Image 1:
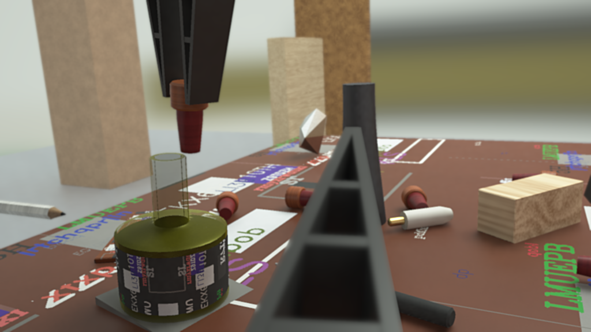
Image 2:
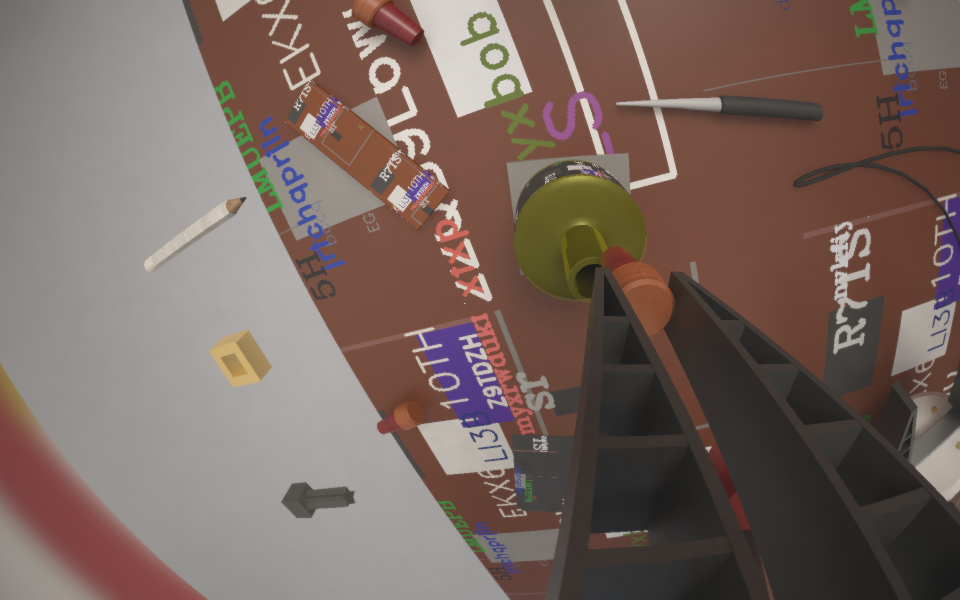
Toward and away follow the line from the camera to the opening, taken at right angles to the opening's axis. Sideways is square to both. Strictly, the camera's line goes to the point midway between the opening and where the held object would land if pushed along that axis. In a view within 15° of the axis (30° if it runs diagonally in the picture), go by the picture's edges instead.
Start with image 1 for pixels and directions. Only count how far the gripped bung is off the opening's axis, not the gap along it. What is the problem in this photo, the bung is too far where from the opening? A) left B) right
B
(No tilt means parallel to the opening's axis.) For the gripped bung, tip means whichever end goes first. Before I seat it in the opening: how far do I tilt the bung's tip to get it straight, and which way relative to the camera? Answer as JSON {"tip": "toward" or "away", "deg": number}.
{"tip": "toward", "deg": 2.5}
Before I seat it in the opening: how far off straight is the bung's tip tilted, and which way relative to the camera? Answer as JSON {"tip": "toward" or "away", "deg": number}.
{"tip": "away", "deg": 2.5}
